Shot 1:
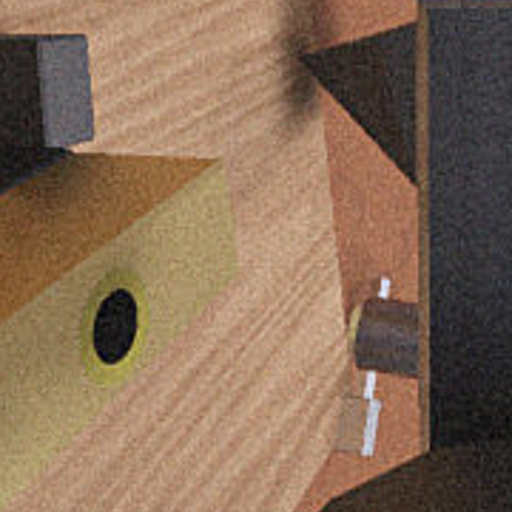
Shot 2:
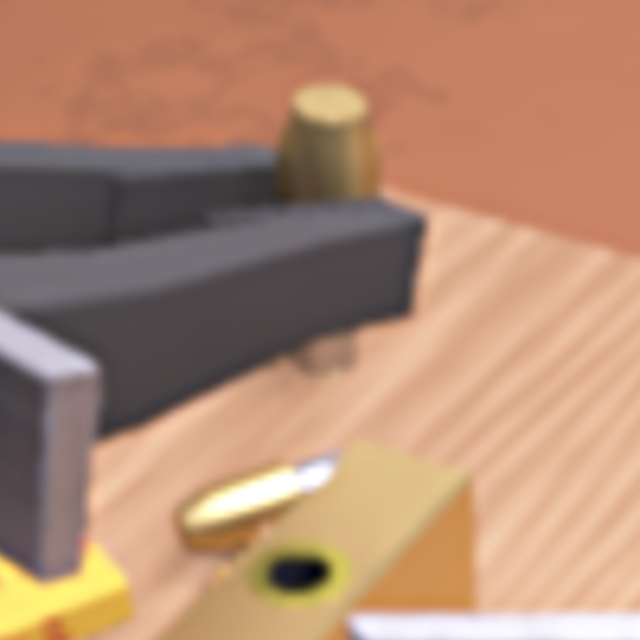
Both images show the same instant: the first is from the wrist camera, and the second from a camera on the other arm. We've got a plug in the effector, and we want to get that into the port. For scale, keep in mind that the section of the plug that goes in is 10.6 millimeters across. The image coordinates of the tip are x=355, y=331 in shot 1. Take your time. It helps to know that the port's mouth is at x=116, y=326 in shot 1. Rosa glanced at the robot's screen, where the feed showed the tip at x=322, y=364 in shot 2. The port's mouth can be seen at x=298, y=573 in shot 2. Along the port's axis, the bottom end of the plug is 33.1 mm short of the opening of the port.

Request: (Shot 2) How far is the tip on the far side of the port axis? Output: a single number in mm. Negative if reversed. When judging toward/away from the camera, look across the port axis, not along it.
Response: 5.2

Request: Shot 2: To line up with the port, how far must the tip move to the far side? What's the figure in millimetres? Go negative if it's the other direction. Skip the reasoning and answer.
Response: -5.2

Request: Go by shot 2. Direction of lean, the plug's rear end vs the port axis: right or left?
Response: Right

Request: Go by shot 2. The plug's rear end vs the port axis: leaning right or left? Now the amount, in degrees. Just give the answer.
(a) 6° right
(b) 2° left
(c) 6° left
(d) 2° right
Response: a

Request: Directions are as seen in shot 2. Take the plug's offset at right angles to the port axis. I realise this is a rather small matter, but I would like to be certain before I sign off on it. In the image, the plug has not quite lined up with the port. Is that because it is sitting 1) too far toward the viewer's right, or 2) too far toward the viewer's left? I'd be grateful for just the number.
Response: 1

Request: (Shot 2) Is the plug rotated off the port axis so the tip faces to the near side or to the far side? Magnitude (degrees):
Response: 2° to the far side

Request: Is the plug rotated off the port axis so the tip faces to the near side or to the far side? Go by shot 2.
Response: Far side
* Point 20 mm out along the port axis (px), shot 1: x=243, y=338
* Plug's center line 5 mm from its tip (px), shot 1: x=389, y=336
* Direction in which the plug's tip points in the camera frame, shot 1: [-0.97, -0.12, 0.20]
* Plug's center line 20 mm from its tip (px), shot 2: x=326, y=238
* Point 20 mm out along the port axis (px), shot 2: x=287, y=465
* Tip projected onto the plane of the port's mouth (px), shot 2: x=338, y=549
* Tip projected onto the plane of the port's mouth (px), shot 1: x=149, y=311

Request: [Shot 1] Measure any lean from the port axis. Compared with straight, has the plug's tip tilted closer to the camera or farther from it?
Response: Closer to the camera.
